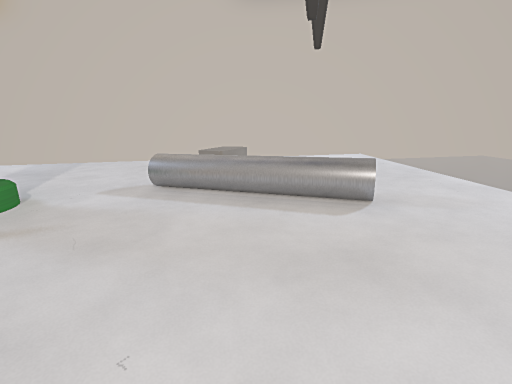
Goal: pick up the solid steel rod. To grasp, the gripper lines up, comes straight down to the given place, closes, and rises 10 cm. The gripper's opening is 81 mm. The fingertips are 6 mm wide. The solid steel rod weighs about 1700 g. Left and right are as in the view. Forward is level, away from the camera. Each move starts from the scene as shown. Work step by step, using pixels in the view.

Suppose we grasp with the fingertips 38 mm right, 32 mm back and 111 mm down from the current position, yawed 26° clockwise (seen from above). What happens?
Open fingertips: (346, 188) and (383, 171)
Their height above the table: 21 mm
Way in: clear.
The fingers overlap it by 15 mm from their tips.
They meet a corner or a slope.
That's too steep for friction to hold.
Answer: It slips out as the fingers close.

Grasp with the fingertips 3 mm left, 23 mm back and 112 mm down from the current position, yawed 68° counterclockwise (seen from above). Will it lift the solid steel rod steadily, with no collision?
Open fingertips: (272, 173) and (363, 183)
Their height above the table: 21 mm
Way in: a finger hits the solid steel rod at (270, 157).
Answer: No.
